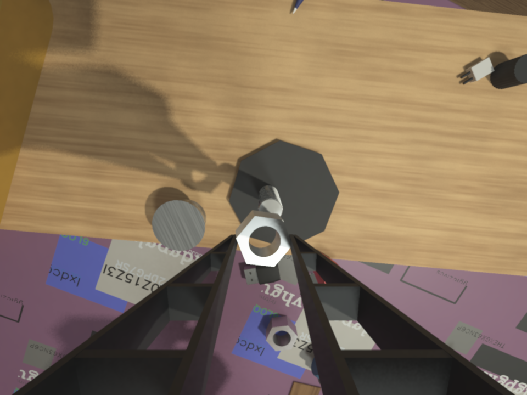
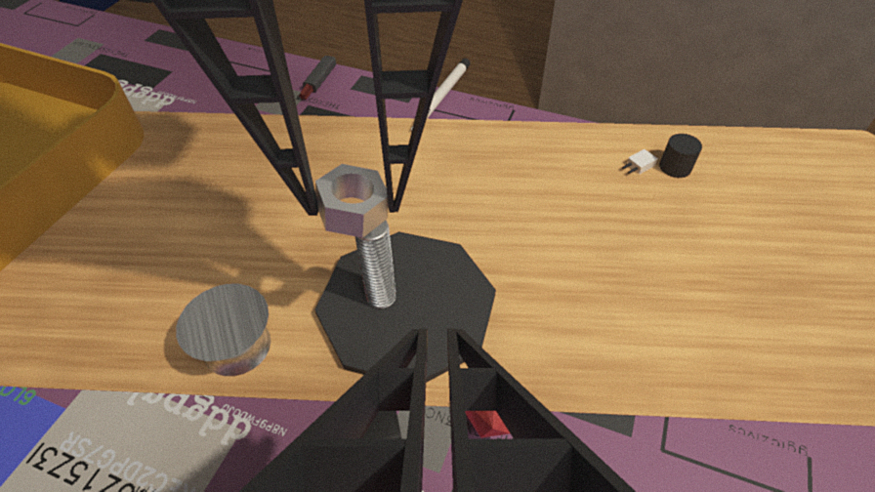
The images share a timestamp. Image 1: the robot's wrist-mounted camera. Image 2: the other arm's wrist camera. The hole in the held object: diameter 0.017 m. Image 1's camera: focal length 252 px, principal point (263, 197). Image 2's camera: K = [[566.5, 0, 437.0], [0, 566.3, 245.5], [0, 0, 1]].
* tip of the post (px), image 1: (270, 210)
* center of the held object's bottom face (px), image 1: (261, 233)
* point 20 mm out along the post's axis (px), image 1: (271, 219)
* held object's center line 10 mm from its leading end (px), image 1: (263, 239)
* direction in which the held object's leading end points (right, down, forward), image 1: [-0.14, -0.18, 0.97]
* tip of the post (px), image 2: (370, 226)
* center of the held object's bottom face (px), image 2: (351, 212)
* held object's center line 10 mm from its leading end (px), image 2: (352, 194)
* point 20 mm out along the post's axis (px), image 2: (366, 194)
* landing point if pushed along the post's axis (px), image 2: (357, 241)
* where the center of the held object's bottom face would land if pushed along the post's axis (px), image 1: (261, 223)

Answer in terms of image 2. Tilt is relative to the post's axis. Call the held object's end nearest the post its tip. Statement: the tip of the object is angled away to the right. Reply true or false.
false

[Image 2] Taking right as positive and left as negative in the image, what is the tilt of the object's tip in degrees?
-8°

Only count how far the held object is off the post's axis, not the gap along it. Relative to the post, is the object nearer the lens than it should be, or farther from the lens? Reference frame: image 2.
Nearer

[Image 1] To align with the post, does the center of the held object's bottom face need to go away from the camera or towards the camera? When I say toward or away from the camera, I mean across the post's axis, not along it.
towards

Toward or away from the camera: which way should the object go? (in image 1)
Toward the camera
